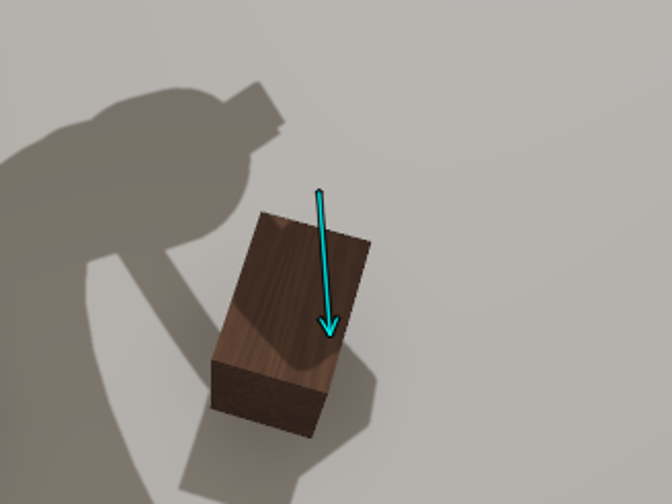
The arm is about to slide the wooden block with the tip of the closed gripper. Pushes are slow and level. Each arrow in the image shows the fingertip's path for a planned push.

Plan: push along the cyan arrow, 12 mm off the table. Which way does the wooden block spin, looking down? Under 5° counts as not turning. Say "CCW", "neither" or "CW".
CW
